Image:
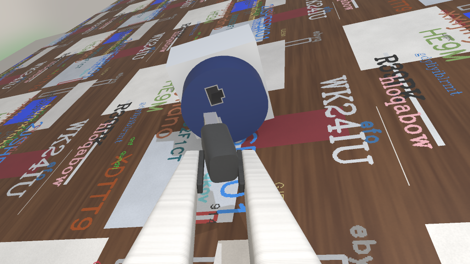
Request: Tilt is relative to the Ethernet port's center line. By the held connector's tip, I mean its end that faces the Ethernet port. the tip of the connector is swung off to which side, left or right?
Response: left
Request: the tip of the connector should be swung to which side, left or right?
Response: right
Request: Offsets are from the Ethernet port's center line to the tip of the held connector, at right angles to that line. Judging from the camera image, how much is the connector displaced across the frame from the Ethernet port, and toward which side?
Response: 3 mm toward the left
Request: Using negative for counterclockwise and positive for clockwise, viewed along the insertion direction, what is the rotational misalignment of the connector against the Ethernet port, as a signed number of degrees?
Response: +17°
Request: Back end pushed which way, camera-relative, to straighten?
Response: Away from the camera.
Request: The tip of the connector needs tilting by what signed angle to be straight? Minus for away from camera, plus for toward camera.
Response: +3°
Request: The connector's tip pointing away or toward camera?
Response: away
